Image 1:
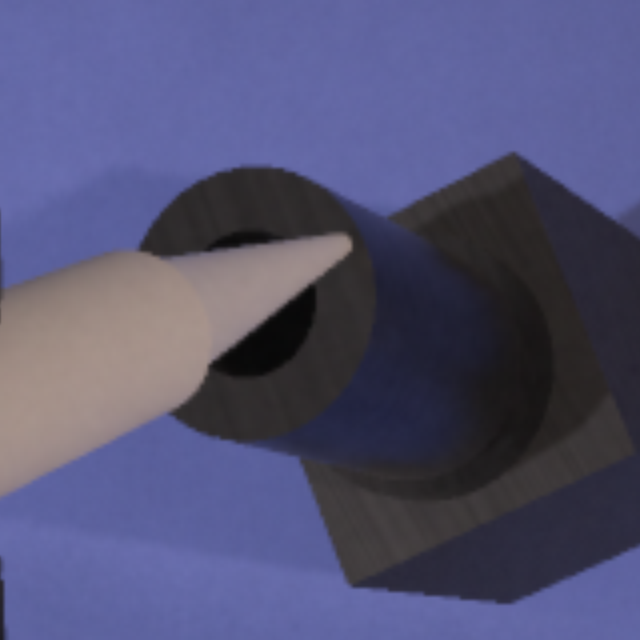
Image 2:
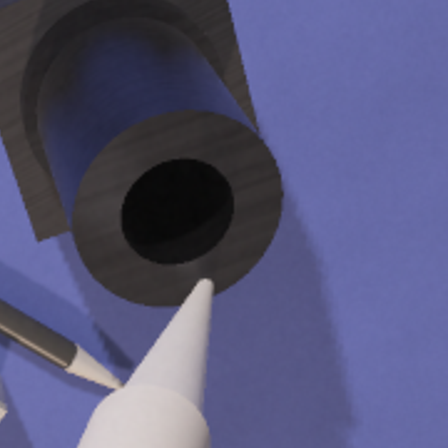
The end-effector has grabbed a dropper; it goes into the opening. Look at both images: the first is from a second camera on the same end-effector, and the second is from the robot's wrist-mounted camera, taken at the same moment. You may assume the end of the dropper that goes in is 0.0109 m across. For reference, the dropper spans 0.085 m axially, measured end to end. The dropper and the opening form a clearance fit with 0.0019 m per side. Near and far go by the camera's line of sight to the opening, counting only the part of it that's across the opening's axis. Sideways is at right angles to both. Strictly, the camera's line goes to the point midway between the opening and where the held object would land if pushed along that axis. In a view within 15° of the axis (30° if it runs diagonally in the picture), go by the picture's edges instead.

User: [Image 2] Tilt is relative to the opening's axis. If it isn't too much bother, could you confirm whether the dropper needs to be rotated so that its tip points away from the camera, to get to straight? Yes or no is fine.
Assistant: No
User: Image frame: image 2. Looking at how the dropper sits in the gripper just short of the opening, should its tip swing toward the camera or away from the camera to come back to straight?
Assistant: Its tip should swing 11° toward the camera.
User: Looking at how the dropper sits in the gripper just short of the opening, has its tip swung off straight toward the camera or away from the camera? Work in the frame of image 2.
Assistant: Its tip has swung 11° away from the camera.
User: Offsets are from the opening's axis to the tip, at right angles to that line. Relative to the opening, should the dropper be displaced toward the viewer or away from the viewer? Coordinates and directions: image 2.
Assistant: Toward the viewer
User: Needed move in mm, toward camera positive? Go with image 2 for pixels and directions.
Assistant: 11.5 mm
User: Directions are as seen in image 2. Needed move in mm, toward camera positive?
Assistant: 11.5 mm
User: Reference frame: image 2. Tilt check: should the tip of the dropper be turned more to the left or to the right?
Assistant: left
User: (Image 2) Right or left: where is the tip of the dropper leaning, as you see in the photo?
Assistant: right
